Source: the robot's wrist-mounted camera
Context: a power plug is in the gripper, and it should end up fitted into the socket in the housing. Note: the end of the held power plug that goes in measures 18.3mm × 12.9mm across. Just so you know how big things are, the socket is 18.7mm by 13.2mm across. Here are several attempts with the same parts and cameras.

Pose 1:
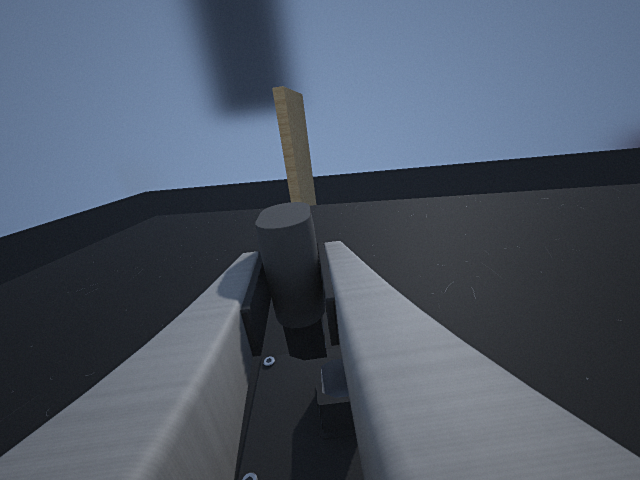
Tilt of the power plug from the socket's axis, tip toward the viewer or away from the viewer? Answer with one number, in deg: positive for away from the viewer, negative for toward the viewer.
0.4
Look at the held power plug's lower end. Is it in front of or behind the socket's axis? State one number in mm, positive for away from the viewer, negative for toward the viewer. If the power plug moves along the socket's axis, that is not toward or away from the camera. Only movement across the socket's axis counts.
-5
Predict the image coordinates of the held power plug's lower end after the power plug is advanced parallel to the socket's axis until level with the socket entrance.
(317,392)

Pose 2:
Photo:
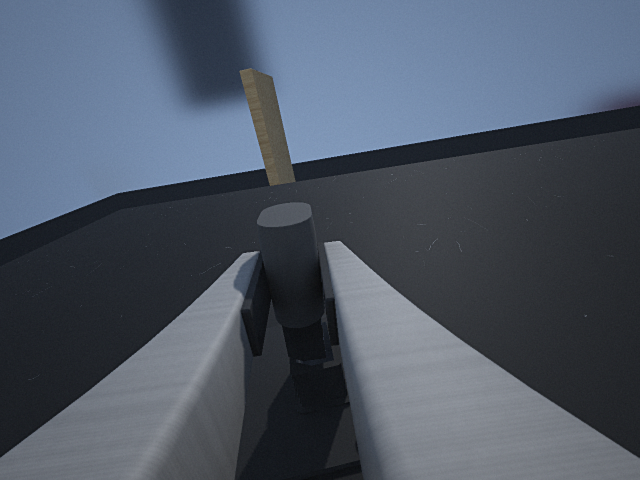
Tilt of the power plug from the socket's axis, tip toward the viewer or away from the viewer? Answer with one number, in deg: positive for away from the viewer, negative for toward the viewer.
-2.8
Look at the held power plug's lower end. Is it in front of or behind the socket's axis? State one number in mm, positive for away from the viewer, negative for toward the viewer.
0
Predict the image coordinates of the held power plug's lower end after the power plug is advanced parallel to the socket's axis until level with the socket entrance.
(307,345)

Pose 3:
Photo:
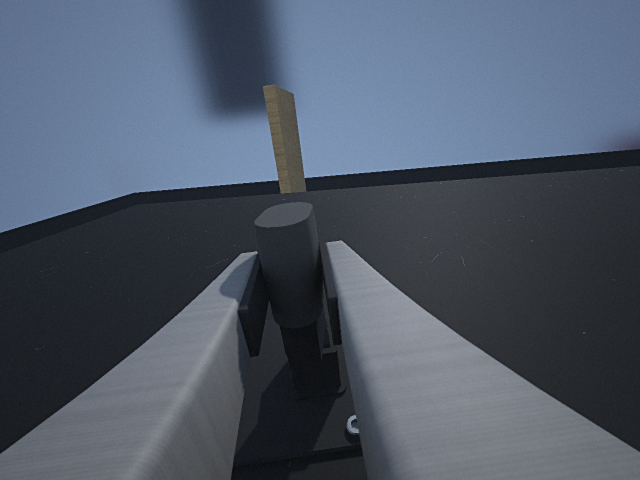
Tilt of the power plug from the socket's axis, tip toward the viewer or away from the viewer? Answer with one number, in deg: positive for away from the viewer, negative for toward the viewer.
0.0
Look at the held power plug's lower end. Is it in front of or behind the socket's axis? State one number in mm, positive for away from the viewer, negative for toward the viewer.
-5
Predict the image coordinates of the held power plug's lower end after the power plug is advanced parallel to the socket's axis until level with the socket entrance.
(306,341)

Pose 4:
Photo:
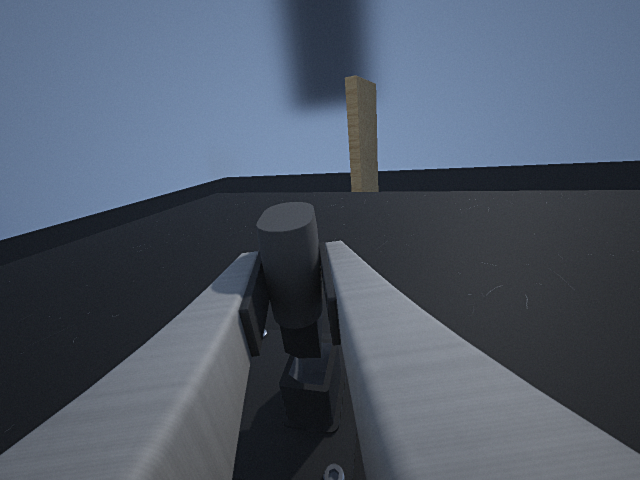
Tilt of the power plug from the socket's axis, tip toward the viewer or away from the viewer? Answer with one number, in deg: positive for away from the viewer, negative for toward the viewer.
3.6
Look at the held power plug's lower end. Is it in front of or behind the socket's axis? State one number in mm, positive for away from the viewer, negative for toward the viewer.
4
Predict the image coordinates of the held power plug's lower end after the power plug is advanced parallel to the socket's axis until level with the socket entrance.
(307,353)

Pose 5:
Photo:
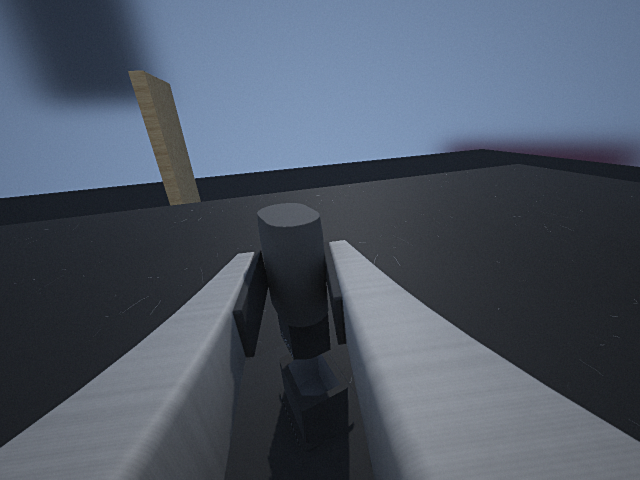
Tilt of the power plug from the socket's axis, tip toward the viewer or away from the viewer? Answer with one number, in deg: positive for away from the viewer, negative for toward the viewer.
-1.6
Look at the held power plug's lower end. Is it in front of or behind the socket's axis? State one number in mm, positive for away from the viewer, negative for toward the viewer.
7
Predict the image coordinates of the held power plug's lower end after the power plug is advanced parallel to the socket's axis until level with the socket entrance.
(305,357)

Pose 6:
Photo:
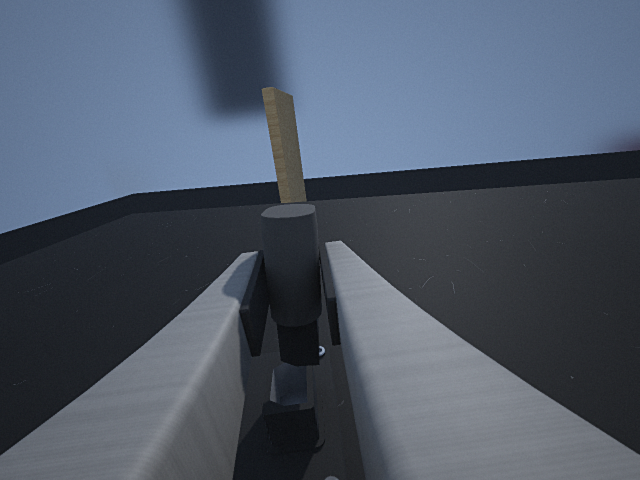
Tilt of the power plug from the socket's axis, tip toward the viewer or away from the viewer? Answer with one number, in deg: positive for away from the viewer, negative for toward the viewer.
-5.6
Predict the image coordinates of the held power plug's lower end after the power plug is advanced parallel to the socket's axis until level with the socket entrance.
(306,376)

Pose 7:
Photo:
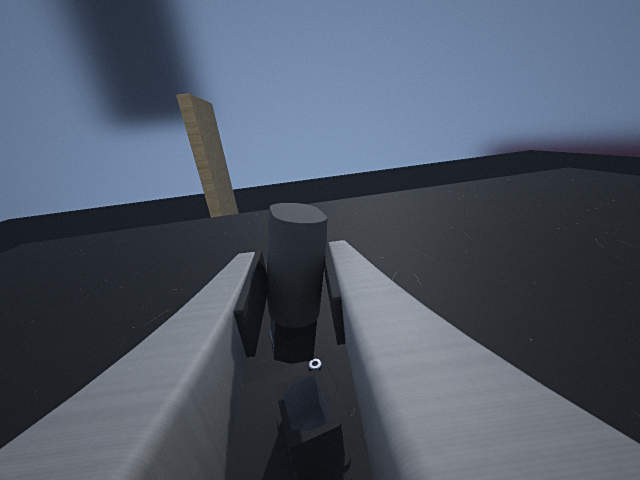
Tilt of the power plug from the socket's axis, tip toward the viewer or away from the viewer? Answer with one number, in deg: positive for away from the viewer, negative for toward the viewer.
-0.3
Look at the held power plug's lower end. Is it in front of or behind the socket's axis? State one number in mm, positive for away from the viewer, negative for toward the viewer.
12
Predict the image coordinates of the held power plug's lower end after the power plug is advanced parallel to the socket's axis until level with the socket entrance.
(296,375)

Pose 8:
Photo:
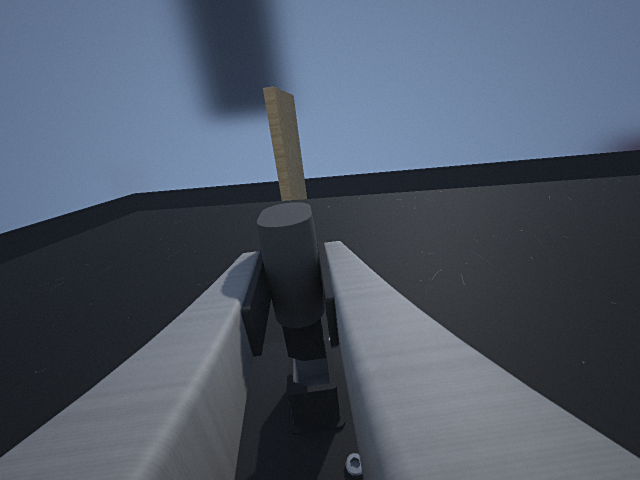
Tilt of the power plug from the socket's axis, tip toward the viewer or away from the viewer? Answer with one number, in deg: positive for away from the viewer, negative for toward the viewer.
0.0
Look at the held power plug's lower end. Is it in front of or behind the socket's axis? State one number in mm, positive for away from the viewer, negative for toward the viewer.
0
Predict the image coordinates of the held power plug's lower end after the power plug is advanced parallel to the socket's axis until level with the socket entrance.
(310,364)
